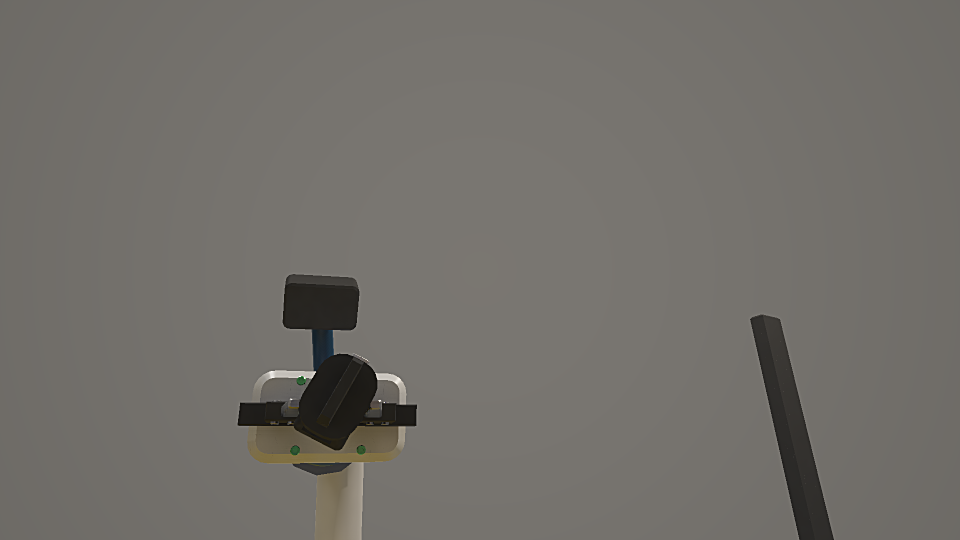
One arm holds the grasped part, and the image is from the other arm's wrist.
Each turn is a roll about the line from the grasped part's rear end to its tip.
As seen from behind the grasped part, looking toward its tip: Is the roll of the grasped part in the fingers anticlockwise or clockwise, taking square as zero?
anticlockwise

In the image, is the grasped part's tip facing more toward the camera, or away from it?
toward
